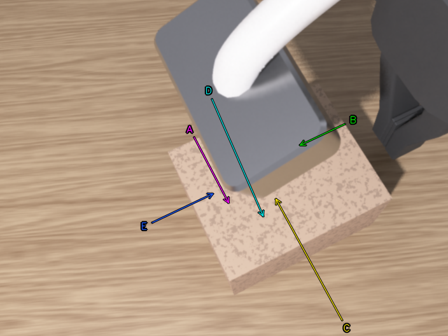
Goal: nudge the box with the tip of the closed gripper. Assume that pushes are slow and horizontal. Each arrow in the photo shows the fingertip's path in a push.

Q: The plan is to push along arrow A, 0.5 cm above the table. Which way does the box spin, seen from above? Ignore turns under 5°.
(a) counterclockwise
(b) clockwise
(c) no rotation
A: a
